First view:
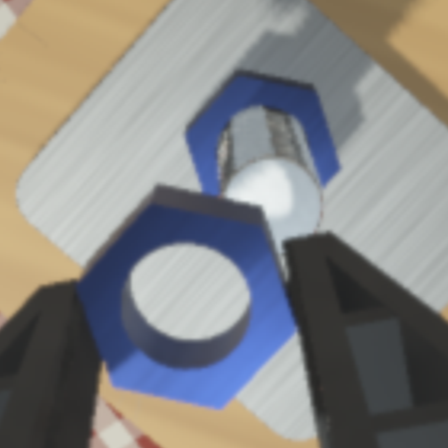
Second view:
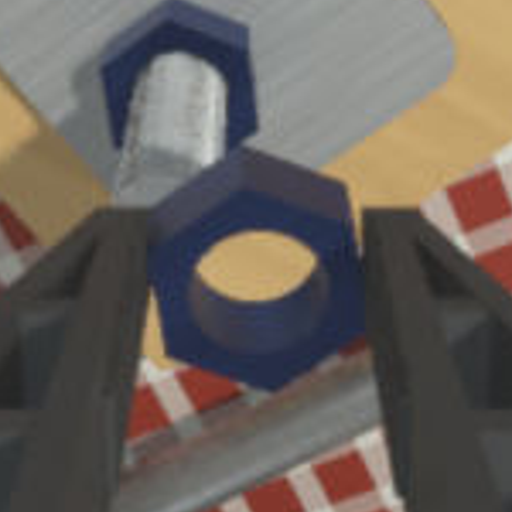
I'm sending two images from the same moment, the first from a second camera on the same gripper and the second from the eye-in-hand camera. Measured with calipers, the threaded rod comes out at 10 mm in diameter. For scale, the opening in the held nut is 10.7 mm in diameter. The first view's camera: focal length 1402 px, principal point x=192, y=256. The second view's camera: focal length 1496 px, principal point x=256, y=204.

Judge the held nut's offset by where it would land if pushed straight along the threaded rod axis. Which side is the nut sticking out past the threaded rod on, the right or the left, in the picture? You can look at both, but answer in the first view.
left

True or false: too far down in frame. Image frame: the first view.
True

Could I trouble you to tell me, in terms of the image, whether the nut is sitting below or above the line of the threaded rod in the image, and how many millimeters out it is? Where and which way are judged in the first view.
Below, 4.7 mm
